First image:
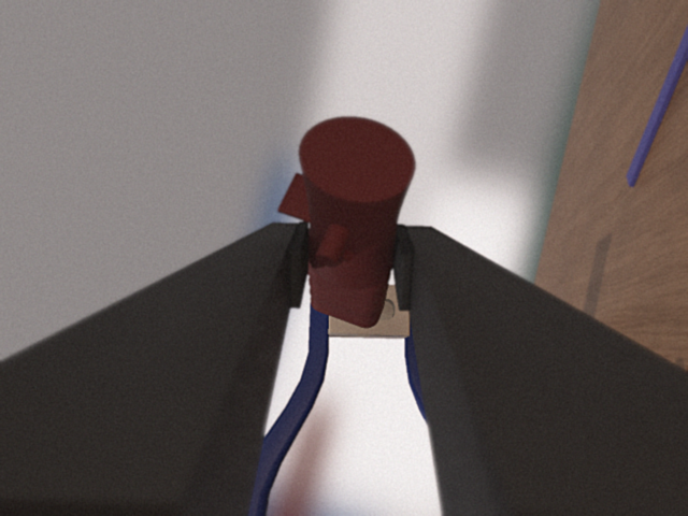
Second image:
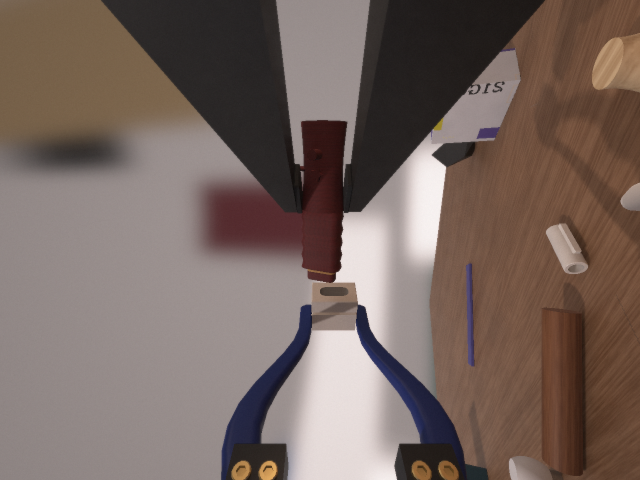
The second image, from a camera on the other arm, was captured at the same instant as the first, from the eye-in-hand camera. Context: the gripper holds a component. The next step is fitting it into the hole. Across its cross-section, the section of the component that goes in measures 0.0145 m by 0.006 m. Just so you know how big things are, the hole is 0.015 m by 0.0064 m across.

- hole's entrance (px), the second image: (334, 291)
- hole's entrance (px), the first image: (369, 309)
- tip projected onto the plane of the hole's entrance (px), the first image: (346, 313)
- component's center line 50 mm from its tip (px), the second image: (323, 177)
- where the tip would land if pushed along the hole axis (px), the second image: (321, 293)
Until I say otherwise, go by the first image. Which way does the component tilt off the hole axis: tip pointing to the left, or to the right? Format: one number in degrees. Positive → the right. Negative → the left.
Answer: -1
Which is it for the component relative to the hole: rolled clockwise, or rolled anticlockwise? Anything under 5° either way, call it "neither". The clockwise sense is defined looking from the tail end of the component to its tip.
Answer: clockwise
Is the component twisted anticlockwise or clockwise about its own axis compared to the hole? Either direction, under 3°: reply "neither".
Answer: clockwise
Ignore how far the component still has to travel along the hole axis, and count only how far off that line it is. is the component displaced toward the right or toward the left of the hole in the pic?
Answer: toward the left
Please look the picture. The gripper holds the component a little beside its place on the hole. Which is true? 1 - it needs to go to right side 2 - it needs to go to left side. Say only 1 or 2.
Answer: 1
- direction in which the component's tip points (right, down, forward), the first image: [-0.02, 0.43, 0.90]
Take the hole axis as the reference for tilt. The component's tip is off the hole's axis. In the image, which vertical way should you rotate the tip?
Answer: Up
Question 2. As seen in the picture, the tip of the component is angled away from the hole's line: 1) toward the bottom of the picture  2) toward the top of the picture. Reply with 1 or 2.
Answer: 1
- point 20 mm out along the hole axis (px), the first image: (372, 301)
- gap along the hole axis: 10.0 mm
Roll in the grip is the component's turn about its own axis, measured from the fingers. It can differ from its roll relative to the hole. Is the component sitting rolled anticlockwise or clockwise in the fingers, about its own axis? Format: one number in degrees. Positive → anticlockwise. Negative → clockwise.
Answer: -19
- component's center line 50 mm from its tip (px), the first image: (352, 222)
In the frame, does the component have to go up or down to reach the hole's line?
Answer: It has to go up in the frame.
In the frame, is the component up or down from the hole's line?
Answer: It's down from the line in the frame.
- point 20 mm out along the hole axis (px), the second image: (335, 261)
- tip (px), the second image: (321, 278)
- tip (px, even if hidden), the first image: (346, 309)
